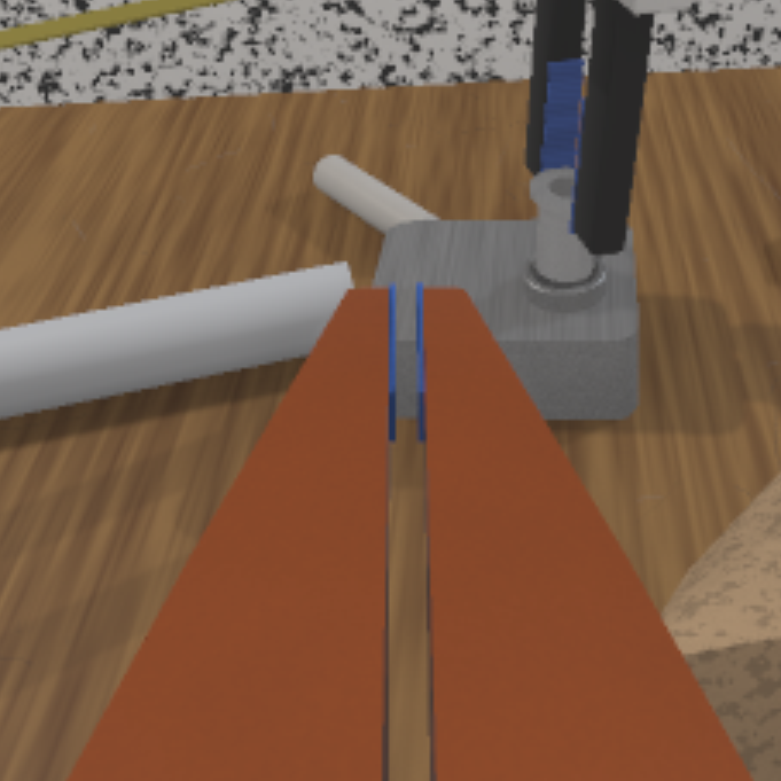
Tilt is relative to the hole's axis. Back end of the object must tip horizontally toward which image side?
Left
